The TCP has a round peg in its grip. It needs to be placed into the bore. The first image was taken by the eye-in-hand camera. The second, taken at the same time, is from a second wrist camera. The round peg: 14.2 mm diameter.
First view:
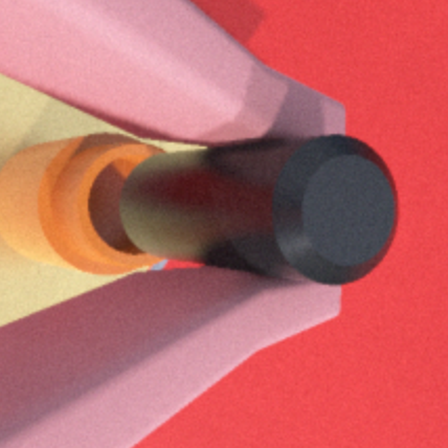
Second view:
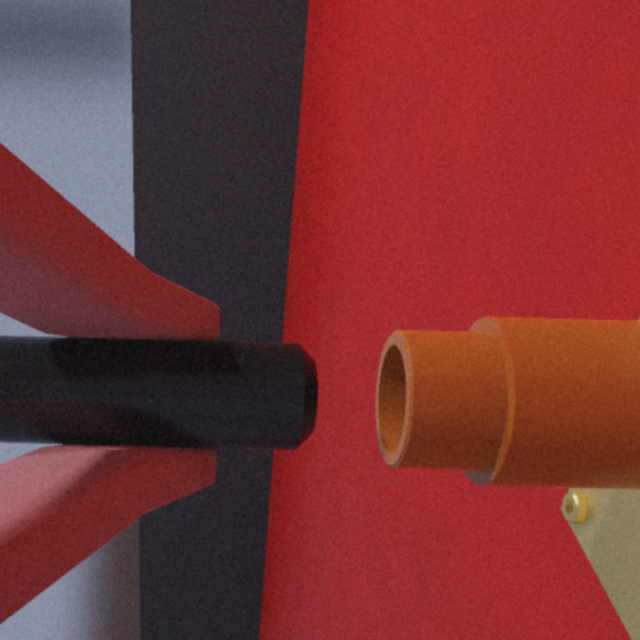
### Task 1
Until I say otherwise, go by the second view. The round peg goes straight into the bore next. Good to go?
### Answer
Yes. It's lined up and straight, so slide it straight in.
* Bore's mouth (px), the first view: (137, 204)
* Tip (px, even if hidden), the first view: (165, 205)
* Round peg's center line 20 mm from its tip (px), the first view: (230, 207)
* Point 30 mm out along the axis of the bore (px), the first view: (230, 207)
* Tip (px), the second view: (311, 397)
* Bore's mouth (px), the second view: (391, 399)
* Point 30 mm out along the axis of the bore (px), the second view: (165, 393)
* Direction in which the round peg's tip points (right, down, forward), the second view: [1.00, 0.03, 0.01]
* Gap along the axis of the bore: 10.6 mm
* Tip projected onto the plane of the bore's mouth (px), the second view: (391, 399)
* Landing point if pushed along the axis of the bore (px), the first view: (137, 204)
